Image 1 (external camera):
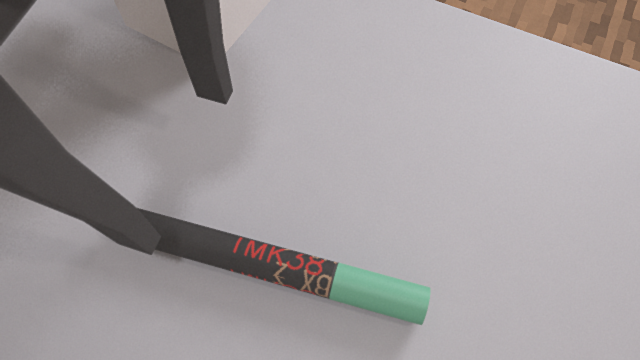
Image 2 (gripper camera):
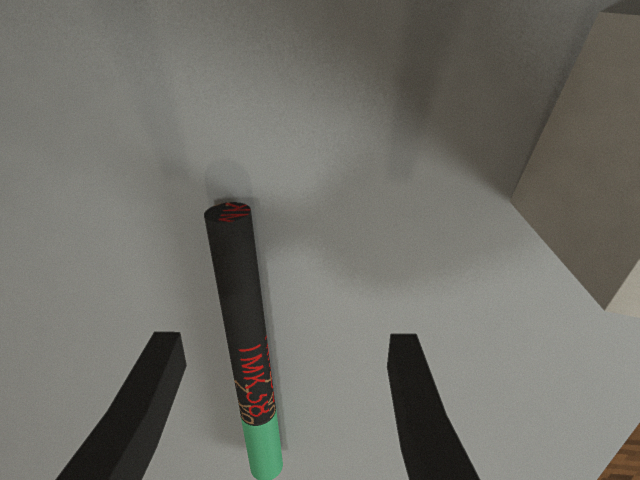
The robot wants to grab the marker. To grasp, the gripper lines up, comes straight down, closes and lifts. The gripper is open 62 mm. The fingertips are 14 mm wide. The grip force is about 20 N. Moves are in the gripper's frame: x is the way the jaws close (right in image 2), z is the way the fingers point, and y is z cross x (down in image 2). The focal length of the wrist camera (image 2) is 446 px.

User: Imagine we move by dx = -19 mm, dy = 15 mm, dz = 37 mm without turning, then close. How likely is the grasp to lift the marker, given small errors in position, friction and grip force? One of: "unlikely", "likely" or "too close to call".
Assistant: likely

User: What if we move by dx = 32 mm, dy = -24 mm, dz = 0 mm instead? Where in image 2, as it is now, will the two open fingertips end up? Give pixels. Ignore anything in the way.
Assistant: (285, 284) and (510, 286)

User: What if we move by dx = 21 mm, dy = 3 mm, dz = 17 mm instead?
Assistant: (261, 320) and (444, 321)

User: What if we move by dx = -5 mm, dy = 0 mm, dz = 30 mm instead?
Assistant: (192, 290) and (363, 291)

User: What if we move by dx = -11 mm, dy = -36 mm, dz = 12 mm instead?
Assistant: (139, 226) and (355, 228)
